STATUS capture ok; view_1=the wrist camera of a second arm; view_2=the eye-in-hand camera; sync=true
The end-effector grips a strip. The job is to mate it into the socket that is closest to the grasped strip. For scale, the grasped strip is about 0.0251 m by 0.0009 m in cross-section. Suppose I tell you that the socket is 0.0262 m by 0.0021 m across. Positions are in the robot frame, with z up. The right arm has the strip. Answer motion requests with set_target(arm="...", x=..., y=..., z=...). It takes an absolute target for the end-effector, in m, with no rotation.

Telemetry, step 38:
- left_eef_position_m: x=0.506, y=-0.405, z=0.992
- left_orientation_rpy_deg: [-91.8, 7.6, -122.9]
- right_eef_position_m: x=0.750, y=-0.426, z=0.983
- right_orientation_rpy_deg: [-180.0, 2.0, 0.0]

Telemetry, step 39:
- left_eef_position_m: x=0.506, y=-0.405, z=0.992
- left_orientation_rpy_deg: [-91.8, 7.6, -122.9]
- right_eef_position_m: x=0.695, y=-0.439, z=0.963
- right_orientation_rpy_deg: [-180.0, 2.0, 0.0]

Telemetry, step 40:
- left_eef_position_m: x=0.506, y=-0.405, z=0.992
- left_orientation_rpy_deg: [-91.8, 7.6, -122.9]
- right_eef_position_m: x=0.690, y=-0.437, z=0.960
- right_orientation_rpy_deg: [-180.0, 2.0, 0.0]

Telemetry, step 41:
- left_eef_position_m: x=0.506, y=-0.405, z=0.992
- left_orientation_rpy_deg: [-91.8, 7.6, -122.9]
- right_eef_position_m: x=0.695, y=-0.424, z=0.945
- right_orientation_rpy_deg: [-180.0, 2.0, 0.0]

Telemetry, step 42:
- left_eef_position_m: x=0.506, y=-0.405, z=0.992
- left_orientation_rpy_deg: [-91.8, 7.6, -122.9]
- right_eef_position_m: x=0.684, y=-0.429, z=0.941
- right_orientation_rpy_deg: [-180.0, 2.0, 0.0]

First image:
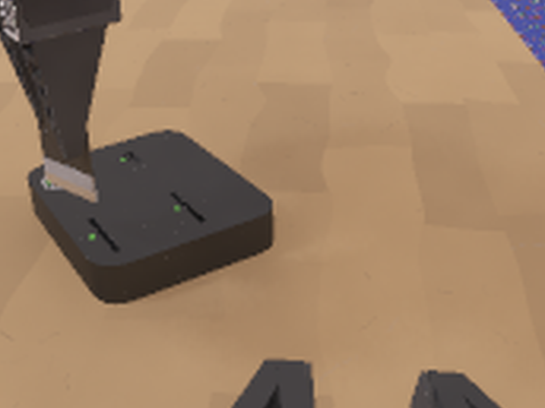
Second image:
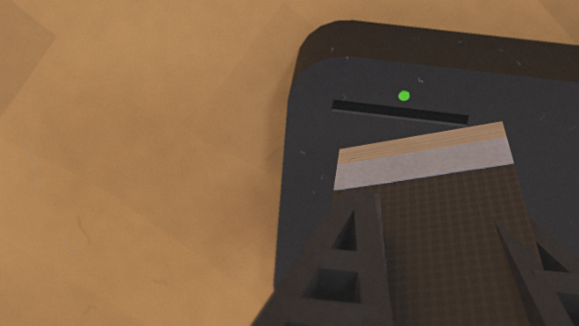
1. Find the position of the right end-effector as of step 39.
x=0.695, y=-0.439, z=0.963
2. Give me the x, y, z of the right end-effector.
x=0.684, y=-0.429, z=0.941
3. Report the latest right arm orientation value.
[-180.0, 2.0, 0.0]
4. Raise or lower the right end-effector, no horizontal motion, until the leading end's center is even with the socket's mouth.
set_target(arm="right", x=0.684, y=-0.429, z=0.920)
